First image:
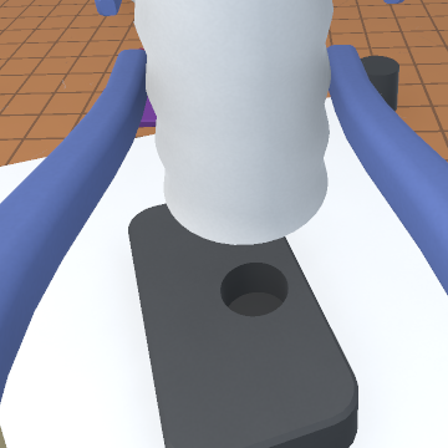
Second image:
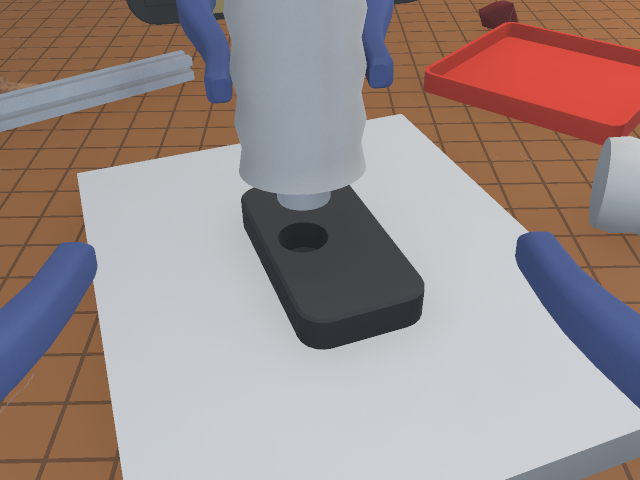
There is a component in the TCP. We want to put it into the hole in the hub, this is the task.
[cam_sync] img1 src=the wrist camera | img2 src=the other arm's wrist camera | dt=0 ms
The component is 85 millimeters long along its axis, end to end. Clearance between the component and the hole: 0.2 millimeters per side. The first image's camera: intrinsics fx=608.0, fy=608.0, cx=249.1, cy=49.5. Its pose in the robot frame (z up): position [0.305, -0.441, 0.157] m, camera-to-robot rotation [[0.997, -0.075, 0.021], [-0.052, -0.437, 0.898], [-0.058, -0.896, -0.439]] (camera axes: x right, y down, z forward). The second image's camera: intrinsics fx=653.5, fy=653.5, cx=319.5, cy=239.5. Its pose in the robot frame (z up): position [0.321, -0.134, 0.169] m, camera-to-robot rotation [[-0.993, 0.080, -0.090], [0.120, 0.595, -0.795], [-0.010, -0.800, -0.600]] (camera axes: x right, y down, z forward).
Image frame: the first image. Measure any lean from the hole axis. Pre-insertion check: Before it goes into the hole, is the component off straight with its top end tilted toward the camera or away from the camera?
Its top end is tilted 7° toward the camera.
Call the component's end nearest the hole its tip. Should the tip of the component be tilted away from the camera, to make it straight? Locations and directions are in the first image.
No
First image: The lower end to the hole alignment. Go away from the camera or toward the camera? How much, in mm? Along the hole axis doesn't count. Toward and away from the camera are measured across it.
toward, 6.7 mm
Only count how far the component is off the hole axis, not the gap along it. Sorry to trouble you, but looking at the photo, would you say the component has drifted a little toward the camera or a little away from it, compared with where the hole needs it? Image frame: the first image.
away
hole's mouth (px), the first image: (254, 288)
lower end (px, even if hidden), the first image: (247, 210)
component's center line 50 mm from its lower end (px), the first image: (236, 50)
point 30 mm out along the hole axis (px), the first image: (247, 199)
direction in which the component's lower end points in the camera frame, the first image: [0.05, 0.84, 0.54]
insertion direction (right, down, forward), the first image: [0.06, 0.90, 0.44]
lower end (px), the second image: (304, 198)
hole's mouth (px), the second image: (303, 236)
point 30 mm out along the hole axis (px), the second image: (300, 164)
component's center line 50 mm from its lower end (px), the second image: (297, 47)
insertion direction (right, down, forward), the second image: [0.01, 0.80, 0.60]
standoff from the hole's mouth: 20.8 mm
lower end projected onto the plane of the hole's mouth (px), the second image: (305, 248)
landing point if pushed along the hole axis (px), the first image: (252, 268)
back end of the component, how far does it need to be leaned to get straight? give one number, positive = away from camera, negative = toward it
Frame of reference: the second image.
-7°
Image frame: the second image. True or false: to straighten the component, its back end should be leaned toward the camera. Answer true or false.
true
